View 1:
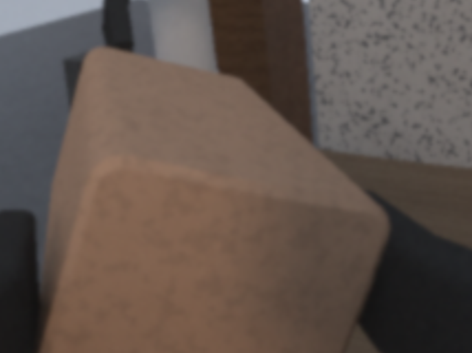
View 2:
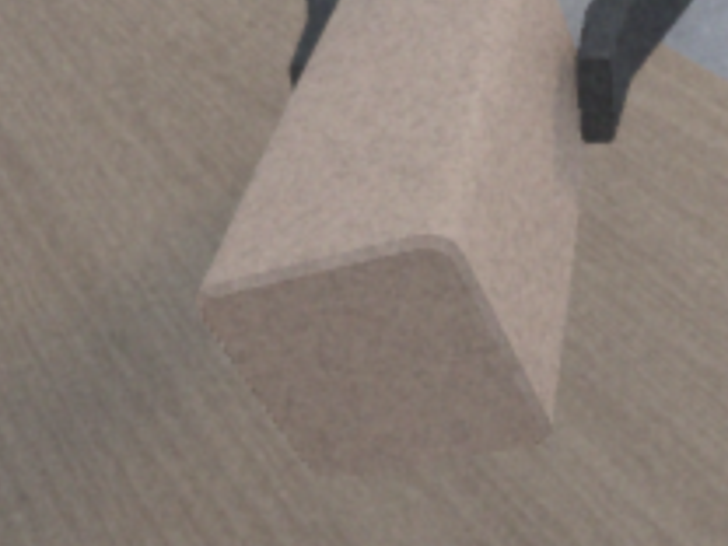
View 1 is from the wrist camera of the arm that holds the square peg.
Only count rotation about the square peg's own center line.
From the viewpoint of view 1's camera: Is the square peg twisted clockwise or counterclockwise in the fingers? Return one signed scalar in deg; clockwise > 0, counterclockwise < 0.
16

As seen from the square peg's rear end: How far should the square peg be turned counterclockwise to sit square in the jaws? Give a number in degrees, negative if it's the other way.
16

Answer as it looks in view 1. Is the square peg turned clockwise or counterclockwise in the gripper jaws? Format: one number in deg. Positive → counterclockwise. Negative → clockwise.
-16

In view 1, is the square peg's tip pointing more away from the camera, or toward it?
away

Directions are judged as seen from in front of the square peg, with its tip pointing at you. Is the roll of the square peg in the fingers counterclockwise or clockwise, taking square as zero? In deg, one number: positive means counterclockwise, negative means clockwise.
16
